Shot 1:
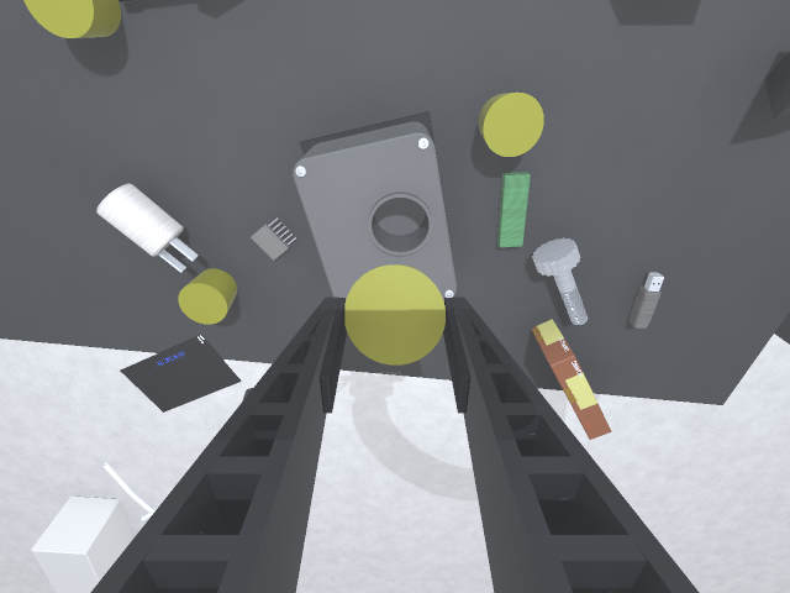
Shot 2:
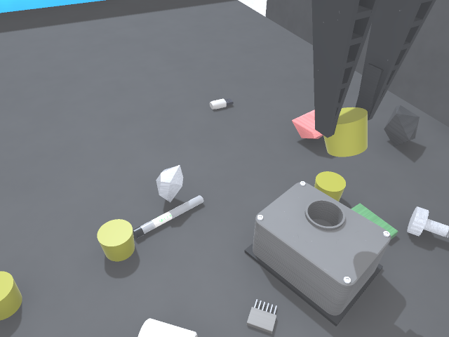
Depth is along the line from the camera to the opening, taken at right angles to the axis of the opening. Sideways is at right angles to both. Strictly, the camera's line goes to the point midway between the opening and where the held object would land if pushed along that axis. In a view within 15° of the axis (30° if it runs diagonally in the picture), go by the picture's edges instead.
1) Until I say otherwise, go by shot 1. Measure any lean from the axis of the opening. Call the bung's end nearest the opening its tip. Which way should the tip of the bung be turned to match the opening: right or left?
Left

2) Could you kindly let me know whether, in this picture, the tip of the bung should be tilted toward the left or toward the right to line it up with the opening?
The tip should be tilted toward the left.

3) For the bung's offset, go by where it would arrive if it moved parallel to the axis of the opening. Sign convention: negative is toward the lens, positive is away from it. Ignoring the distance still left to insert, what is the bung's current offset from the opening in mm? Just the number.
3.2

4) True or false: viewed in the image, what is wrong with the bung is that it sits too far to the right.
False

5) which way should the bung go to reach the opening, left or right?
right

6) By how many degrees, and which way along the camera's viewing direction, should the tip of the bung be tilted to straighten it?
21° toward the camera

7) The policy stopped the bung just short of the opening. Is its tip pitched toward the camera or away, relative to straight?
Its tip is pitched away from the camera.
